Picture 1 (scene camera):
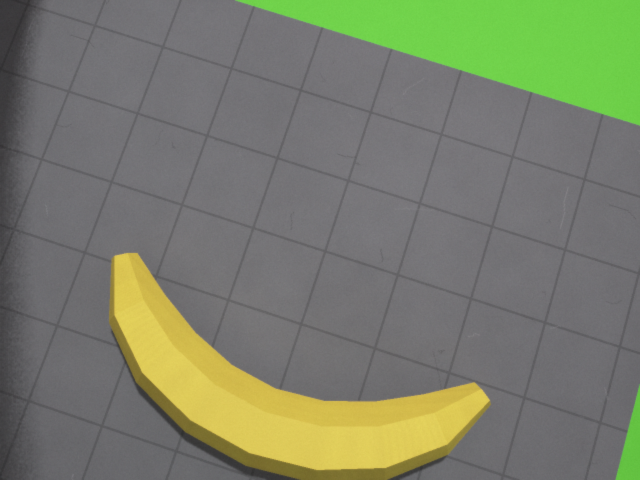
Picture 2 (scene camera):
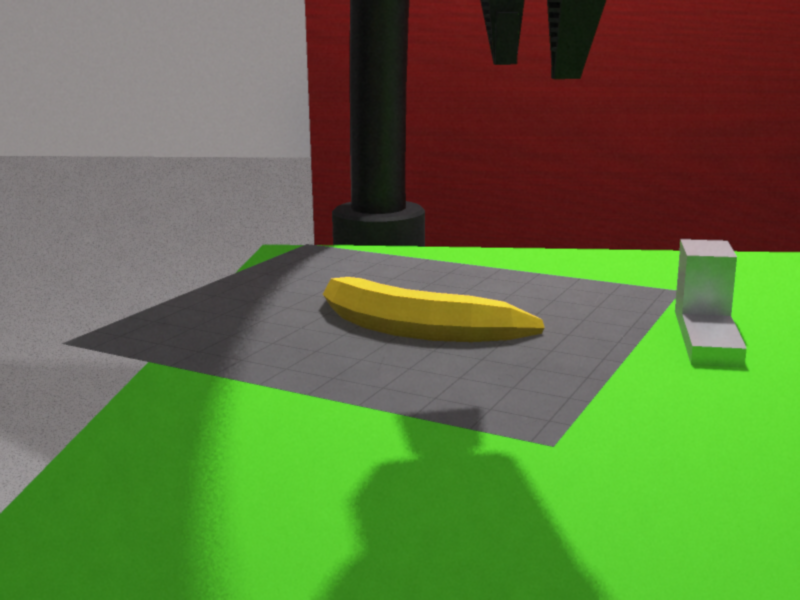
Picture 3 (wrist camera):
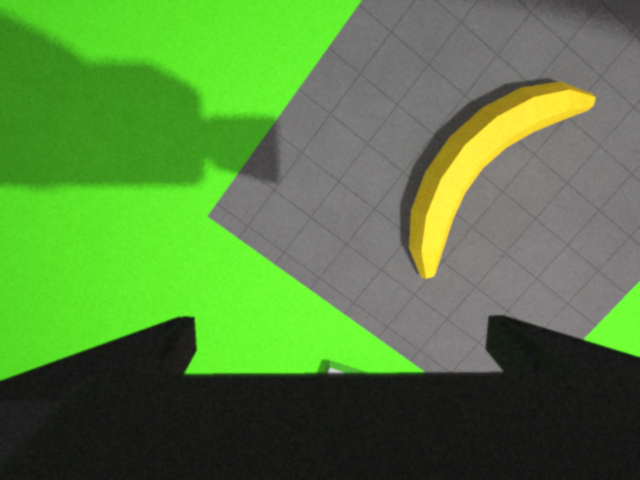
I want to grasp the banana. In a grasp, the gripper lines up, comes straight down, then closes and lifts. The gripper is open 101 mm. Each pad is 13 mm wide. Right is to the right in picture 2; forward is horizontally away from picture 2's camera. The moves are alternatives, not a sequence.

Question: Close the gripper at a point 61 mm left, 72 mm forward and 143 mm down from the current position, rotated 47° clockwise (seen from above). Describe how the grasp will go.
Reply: The fingers miss it, and close on air.

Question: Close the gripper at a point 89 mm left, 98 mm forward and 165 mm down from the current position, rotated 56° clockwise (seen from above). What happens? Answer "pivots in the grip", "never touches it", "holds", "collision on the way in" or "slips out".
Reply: holds

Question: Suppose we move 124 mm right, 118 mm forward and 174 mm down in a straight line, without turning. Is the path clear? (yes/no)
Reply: no
